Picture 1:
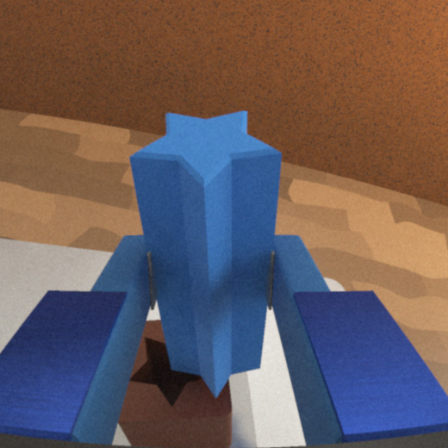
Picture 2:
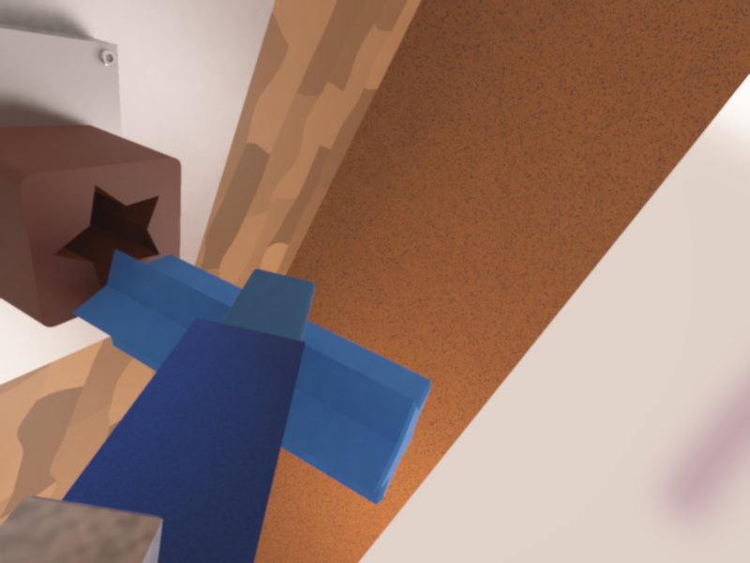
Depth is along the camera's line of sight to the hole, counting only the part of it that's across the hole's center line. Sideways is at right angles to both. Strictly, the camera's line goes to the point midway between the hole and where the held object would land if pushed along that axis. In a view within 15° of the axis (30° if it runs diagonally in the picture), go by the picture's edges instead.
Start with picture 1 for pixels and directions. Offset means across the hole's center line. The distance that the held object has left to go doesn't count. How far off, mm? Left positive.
-23 mm
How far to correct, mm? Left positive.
23 mm
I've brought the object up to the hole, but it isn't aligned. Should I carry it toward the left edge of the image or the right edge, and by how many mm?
The left edge, 23 mm
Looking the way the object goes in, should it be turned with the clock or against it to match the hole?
Against it
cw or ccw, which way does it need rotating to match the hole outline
ccw
